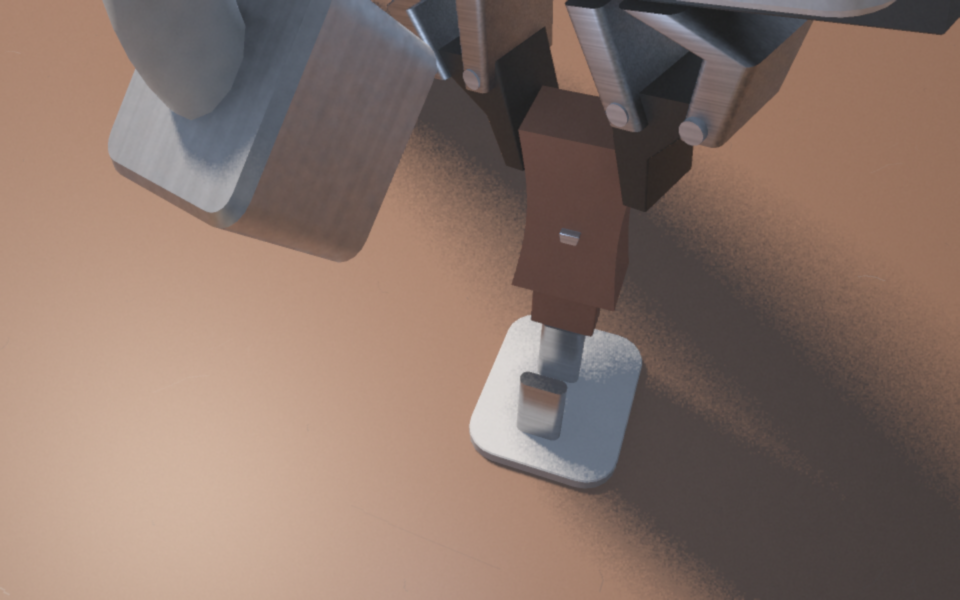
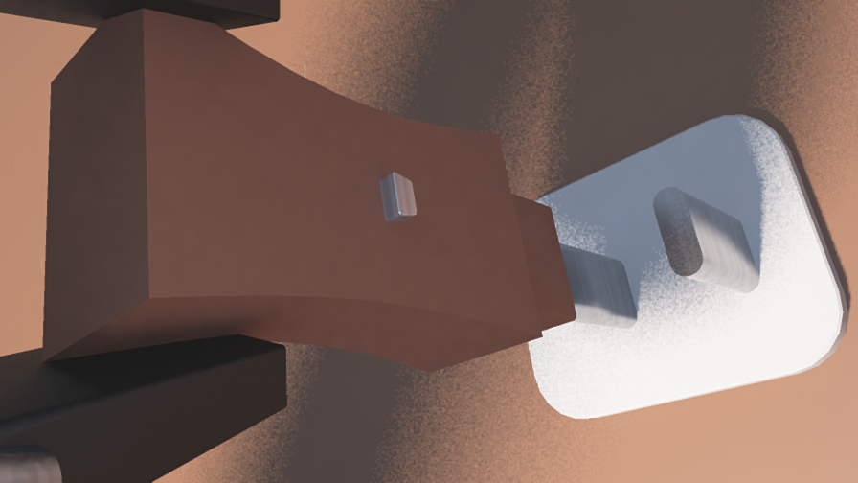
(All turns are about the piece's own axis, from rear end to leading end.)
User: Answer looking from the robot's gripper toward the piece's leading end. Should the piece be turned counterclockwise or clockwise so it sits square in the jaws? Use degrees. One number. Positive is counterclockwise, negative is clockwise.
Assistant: -25
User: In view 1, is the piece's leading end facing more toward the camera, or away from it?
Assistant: Away
